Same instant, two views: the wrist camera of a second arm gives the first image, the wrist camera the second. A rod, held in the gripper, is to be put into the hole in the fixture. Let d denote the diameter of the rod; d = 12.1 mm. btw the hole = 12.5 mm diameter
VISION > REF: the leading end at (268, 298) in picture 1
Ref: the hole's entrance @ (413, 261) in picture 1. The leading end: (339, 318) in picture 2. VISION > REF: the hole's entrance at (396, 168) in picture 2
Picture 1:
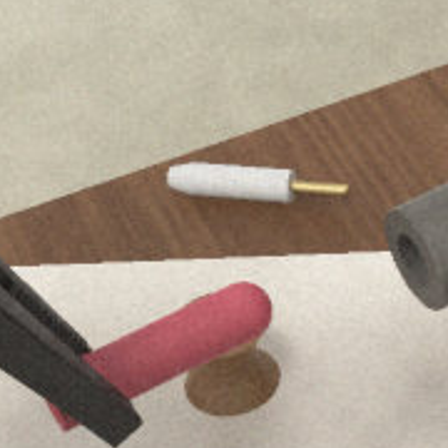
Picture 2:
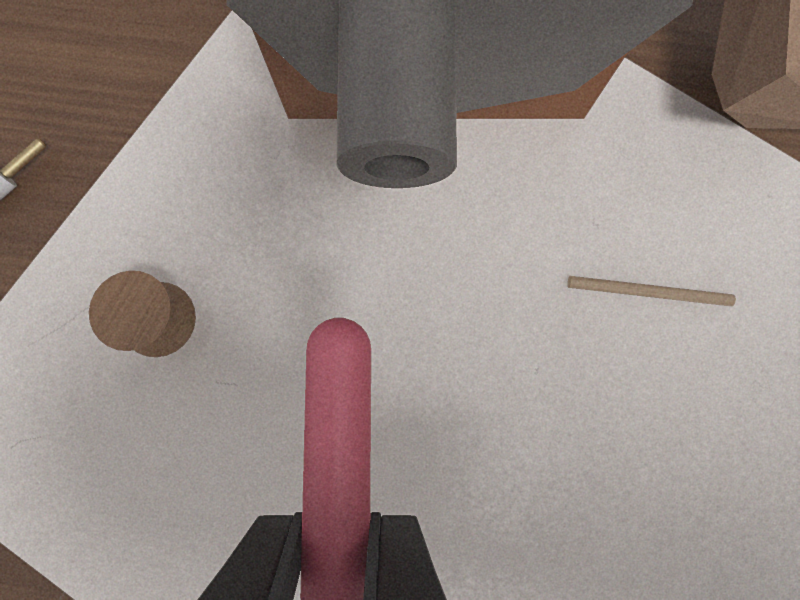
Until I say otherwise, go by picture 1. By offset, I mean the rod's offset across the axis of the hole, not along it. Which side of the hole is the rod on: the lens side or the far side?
the far side
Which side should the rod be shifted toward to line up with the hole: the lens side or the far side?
the lens side
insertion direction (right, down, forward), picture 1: [0.84, -0.44, 0.32]
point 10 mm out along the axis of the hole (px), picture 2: (396, 218)
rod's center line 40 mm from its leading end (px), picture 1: (92, 385)
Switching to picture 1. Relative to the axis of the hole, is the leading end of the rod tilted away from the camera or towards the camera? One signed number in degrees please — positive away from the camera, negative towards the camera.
-0.2
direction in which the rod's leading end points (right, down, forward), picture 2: [0.00, -0.99, 0.16]
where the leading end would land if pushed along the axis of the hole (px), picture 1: (387, 241)
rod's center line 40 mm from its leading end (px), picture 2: (336, 542)
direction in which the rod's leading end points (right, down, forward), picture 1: [0.84, -0.44, 0.32]
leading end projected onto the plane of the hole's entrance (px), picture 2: (341, 172)
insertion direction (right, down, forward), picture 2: [0.00, -0.99, 0.16]
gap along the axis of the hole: 29 mm
